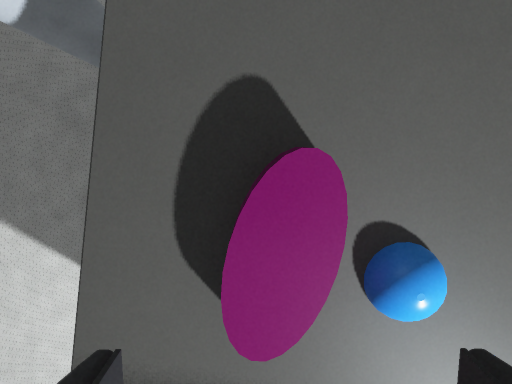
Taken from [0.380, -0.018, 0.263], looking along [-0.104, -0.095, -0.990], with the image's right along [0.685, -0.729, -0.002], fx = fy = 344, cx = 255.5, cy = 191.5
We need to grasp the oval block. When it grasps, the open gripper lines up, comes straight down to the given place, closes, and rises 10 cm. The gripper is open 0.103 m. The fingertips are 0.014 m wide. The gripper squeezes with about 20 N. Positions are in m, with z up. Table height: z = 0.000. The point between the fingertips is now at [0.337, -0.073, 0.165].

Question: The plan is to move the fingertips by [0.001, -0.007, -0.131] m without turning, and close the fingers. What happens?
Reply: It's held firmly, and lifts cleanly.
